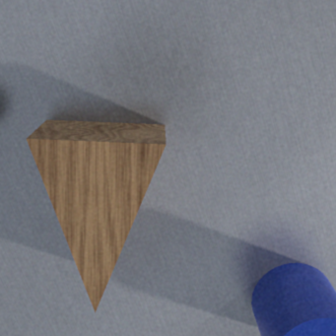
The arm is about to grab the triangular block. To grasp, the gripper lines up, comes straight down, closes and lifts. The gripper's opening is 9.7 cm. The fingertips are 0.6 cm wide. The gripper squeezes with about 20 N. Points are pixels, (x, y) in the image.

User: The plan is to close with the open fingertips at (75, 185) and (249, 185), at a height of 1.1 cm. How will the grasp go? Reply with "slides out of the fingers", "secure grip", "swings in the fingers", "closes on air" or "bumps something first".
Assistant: bumps something first
